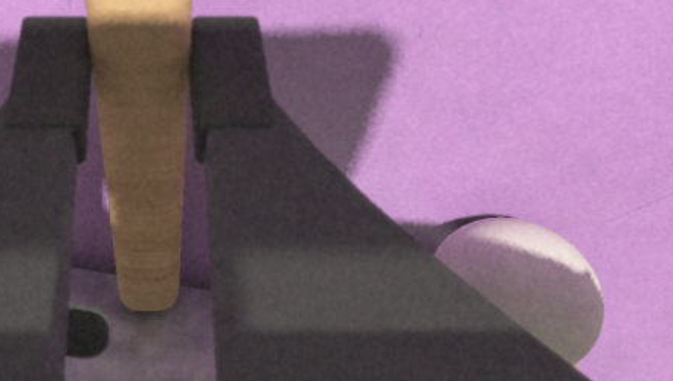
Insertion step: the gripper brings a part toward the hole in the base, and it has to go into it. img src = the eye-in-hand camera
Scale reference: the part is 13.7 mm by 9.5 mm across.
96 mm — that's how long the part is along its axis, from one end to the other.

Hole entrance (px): (77, 330)
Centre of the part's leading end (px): (148, 290)
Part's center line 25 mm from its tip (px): (146, 234)
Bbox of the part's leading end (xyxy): [119, 270, 178, 310]
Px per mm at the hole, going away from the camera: 4.5
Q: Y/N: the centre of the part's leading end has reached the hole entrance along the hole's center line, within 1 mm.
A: No
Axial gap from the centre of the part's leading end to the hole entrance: 3.7 mm
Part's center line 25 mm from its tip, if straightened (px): (153, 237)
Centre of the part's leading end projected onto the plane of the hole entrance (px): (148, 296)
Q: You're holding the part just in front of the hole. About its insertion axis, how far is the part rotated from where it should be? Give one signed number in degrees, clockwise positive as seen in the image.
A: -9°
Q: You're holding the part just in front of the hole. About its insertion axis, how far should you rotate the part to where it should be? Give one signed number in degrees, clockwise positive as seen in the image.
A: +9°
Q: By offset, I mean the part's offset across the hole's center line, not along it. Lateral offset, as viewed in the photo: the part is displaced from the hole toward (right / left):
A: Right
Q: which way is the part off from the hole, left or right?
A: right
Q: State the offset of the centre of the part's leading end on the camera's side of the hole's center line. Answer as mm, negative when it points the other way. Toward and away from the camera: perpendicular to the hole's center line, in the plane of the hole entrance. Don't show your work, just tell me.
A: -7.3
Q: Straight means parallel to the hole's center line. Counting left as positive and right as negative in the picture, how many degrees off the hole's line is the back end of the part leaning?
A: 3°
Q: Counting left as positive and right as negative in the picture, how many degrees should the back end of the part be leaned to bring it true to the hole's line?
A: -3°
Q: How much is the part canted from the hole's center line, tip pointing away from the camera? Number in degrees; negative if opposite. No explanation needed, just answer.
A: -1
